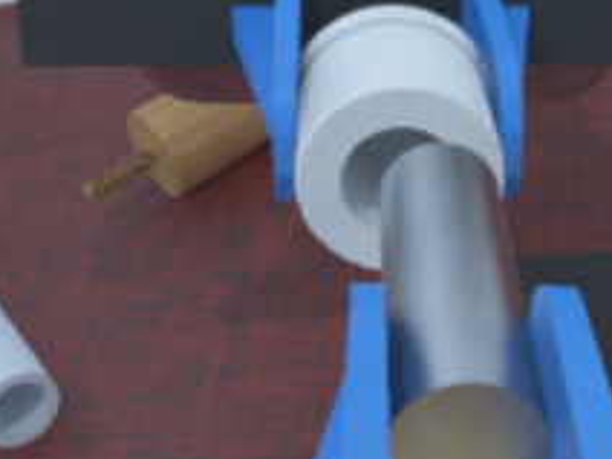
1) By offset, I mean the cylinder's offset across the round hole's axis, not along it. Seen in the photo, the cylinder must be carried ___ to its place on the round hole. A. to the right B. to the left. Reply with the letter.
B
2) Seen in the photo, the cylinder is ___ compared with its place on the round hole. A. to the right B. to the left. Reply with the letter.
A
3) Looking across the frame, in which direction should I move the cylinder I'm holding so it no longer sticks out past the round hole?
To the left.
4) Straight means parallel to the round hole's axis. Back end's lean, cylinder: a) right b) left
b
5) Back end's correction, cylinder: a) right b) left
a
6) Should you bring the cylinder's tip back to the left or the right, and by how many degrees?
The left, 2°
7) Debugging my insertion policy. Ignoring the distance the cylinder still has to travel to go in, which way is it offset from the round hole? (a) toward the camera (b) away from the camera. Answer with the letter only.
a
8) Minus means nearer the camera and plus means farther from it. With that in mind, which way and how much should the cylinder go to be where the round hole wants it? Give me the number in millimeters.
+4.8 mm
